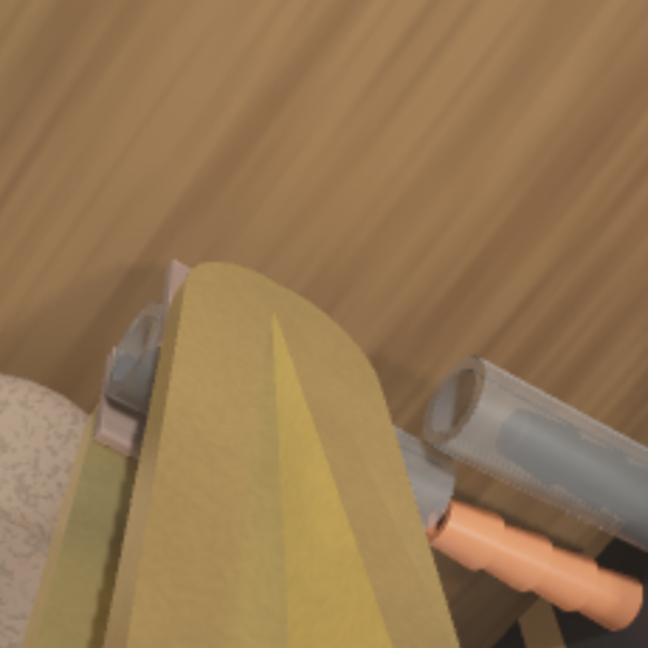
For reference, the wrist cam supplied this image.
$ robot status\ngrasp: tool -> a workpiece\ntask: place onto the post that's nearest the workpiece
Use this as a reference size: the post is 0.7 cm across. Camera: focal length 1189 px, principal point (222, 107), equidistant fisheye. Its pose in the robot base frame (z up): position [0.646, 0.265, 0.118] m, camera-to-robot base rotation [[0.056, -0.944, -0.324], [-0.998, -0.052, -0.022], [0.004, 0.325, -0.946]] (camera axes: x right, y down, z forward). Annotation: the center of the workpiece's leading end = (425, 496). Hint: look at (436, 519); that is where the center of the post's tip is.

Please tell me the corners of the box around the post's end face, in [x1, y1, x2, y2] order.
[421, 497, 451, 541]
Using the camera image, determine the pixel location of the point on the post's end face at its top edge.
(447, 497)
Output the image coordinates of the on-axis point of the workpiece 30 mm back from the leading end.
(190, 379)
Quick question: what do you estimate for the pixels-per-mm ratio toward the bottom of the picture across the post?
9.1
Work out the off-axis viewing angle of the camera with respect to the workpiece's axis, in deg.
59 degrees
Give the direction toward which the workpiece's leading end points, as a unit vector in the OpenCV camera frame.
[0.84, 0.50, 0.22]
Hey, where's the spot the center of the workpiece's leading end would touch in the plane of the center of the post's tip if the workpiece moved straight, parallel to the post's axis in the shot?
(447, 506)
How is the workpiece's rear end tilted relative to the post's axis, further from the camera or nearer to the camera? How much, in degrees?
Nearer, 3 degrees
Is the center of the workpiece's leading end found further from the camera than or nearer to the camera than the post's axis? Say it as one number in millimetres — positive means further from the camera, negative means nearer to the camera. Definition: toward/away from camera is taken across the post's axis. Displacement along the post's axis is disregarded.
-0.9
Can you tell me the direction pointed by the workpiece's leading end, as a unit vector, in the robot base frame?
[-0.50, -0.87, -0.05]
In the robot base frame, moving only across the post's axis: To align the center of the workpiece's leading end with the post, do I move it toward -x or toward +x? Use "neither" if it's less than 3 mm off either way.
neither
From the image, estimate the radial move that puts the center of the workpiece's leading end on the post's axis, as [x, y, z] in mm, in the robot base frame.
[-1.8, 1.0, 0.1]
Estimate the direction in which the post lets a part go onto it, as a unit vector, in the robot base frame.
[-0.48, -0.88, 0.00]
